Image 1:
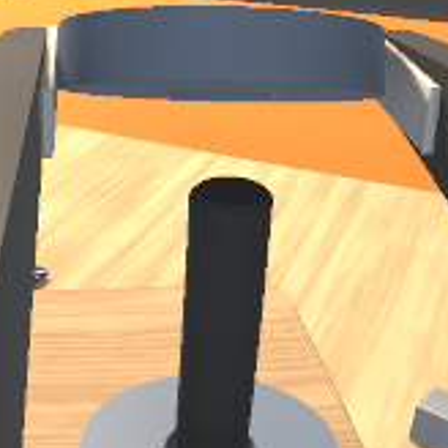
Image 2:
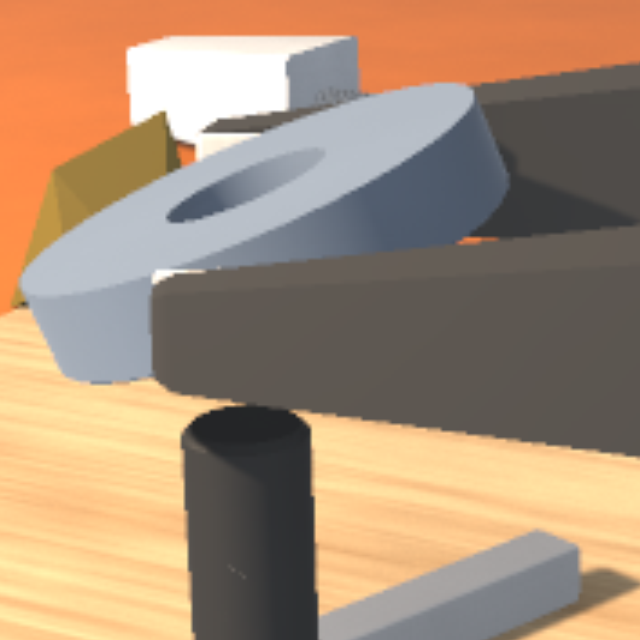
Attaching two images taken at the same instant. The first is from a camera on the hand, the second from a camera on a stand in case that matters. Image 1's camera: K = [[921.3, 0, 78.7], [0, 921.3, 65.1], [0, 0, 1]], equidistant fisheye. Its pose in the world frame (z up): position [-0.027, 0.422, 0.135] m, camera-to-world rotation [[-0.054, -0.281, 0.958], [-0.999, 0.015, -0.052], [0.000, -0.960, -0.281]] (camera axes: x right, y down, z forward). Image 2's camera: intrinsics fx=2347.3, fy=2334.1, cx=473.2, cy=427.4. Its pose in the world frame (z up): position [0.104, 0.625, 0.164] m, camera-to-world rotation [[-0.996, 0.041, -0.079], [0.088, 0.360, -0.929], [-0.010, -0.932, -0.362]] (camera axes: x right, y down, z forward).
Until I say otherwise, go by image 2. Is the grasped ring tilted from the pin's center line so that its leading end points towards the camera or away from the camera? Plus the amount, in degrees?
4° towards

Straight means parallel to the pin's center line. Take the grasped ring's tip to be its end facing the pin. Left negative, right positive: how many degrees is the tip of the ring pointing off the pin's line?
21°

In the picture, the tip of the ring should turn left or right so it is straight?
left

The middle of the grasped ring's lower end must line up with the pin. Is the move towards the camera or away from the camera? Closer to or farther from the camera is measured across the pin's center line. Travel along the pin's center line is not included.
away

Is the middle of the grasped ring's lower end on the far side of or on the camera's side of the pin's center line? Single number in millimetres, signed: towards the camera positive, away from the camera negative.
3.8
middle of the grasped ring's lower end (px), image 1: [220, 94]
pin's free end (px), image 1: [231, 190]
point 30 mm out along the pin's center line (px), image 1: [241, 11]
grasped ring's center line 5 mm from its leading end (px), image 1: [221, 61]
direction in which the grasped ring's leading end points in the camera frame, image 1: [-0.03, 1.00, -0.08]
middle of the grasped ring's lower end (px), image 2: [284, 271]
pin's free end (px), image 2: [245, 423]
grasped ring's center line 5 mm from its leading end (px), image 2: [265, 227]
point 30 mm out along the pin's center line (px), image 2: [232, 151]
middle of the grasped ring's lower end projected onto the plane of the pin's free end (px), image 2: [291, 434]
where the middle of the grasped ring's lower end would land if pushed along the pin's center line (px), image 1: [214, 203]
